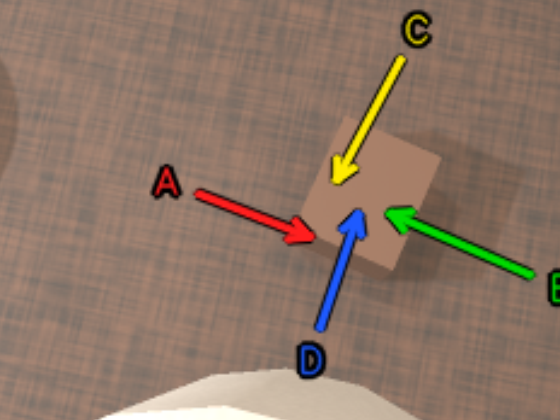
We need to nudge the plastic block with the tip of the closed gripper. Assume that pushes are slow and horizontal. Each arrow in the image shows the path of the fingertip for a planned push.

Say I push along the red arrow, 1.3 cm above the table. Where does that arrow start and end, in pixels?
From (198, 193) to (309, 236)

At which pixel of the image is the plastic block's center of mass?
(363, 200)

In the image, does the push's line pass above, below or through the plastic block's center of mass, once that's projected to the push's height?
Below it

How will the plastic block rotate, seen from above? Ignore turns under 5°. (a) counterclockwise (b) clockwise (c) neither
a
